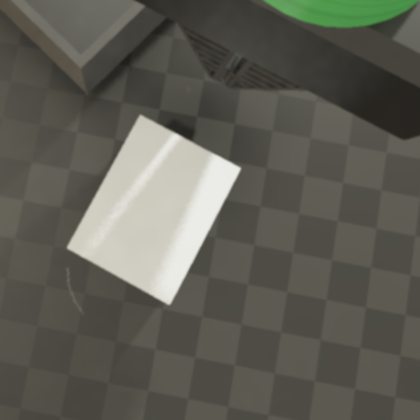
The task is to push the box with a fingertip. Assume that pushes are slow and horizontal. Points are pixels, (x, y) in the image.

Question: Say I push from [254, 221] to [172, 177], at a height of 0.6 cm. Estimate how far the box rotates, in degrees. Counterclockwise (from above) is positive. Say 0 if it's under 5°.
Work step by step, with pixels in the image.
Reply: In the image, it goes mostly left.
The center of mass is at [152, 208].
The push's line passes above the center of mass.
Pushing left, above the center of mass, turns it counterclockwise.
Answer: 36
